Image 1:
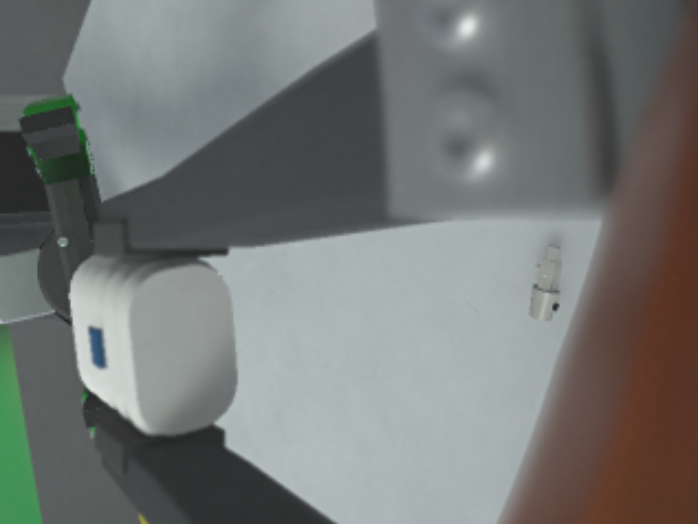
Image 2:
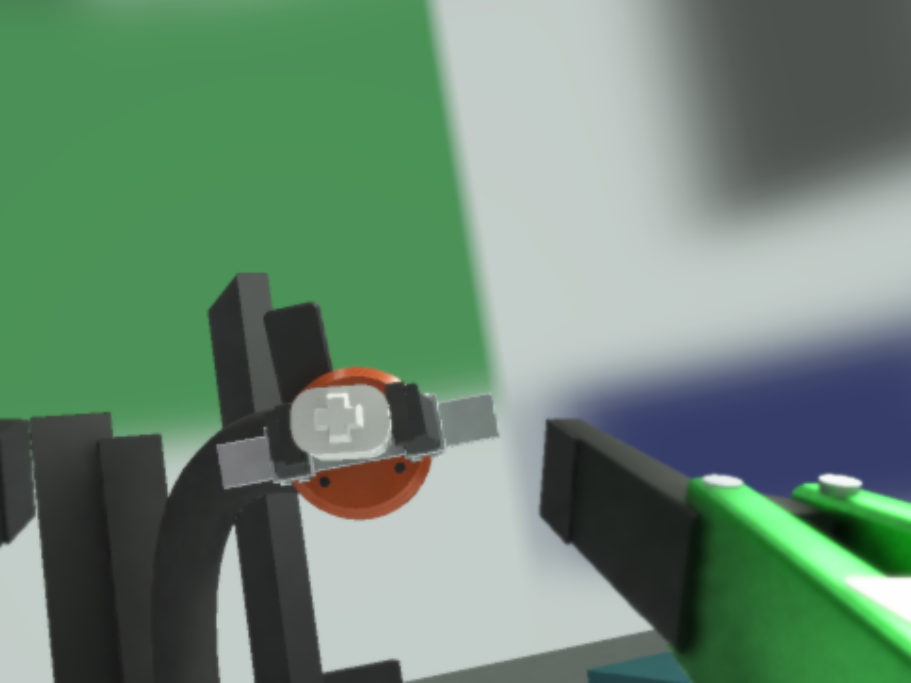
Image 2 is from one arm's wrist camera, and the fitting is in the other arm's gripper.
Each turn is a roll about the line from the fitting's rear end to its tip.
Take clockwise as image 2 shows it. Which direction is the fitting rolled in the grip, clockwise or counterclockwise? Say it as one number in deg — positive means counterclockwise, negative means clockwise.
-8
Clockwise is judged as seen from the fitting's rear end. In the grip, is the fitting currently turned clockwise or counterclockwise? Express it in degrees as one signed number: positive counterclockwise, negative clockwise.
8
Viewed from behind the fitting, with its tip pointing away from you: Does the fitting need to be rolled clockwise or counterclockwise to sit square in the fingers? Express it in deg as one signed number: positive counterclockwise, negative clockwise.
-8
